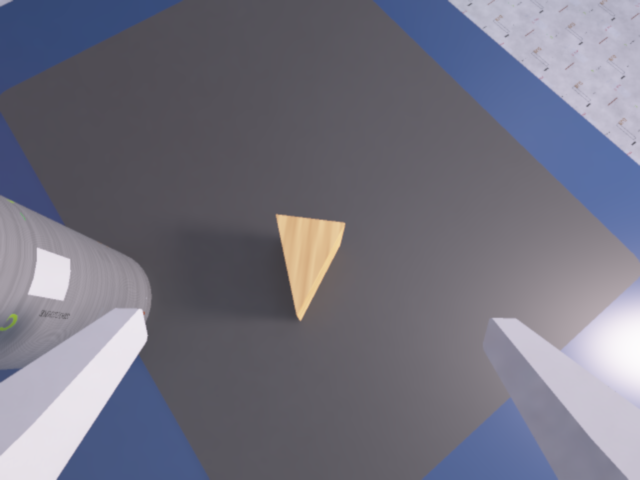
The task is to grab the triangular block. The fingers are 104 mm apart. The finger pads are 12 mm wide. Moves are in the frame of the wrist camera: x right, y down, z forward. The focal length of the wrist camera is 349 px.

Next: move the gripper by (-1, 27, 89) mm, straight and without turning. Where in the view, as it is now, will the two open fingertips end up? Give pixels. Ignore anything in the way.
(222, 333) and (408, 338)

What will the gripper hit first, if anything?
Nothing

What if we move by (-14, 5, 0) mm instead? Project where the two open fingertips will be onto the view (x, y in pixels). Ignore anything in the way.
(100, 338) and (441, 347)

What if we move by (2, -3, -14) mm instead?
(125, 324) and (519, 334)

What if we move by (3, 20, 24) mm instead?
(185, 362) and (464, 369)

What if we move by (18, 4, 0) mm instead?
(205, 335) and (546, 343)
